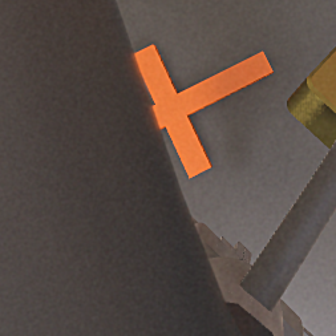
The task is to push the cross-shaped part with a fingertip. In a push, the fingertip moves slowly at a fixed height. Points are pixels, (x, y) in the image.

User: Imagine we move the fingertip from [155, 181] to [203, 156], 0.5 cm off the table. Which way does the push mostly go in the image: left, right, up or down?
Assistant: right

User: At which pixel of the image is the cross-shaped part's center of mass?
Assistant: [172, 110]

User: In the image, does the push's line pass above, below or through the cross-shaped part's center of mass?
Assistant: Below it

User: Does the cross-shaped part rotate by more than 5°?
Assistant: Yes.
